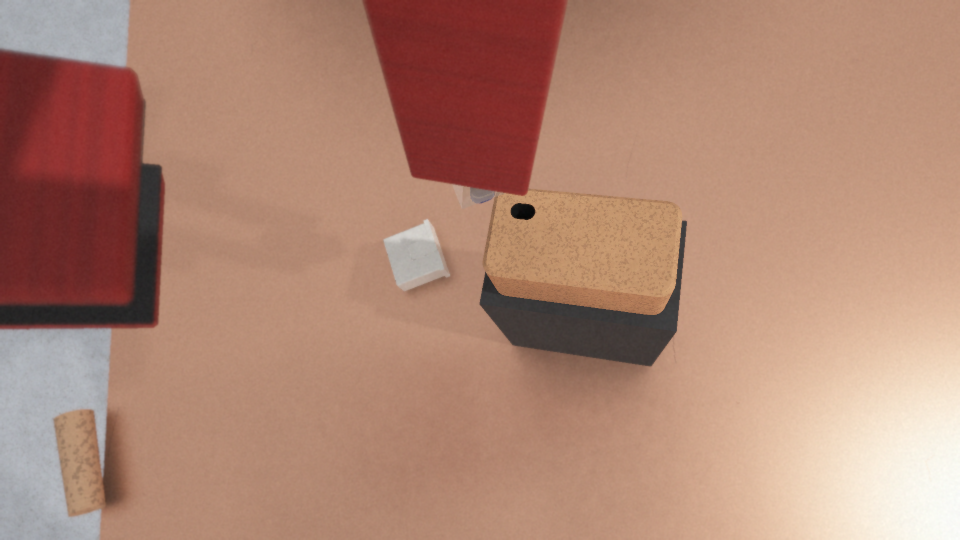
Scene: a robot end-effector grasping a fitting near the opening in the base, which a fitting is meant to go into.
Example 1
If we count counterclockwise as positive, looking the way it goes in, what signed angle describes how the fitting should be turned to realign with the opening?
-31°

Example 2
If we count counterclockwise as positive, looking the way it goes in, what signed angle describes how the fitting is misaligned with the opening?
31°

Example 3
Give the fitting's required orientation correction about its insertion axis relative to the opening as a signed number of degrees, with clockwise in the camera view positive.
31°

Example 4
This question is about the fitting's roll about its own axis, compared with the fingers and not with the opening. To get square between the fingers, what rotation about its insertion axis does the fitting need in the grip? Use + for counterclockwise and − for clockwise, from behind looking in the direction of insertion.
-31°

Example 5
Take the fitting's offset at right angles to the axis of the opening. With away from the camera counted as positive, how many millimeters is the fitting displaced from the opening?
5.2 mm

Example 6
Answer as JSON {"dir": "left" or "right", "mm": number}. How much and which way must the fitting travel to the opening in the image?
{"dir": "right", "mm": 8.8}

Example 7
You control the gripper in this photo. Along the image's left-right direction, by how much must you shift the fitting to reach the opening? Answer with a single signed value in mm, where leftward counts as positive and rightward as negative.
-8.8 mm

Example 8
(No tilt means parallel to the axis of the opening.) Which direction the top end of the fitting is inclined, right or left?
It is inclined to the right.

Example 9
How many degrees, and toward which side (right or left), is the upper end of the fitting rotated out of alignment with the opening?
9° to the right
